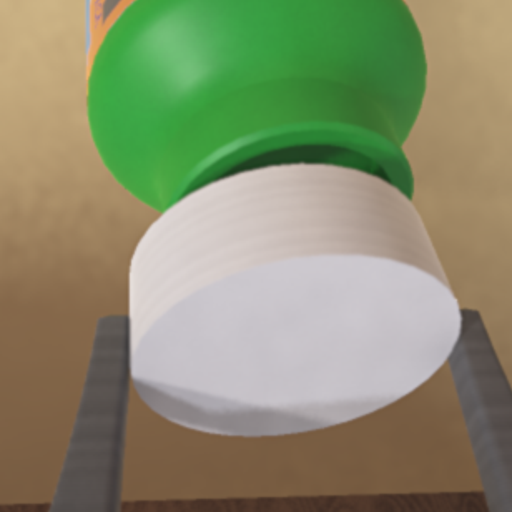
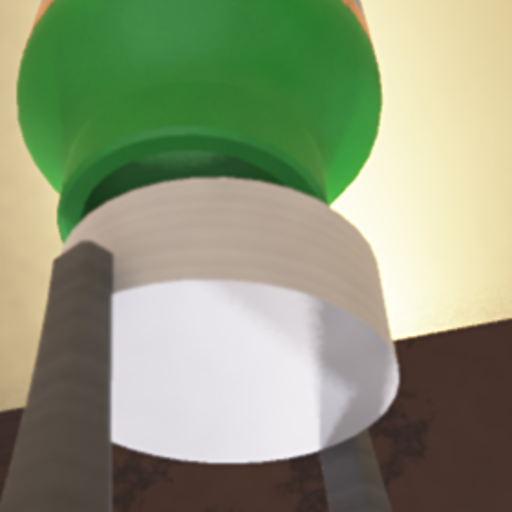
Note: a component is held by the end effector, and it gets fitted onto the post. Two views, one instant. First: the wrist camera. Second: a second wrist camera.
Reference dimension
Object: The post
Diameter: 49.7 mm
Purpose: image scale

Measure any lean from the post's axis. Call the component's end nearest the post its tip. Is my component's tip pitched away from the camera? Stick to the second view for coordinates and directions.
No.
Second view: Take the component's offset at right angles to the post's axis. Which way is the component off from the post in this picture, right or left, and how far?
Right, 4 mm
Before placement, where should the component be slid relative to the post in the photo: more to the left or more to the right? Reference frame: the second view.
It should be slid more to the left.
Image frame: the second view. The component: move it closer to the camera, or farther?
Closer
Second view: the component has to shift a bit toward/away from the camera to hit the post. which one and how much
toward, 2 mm
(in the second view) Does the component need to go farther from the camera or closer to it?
Closer to the camera, by 2 mm.
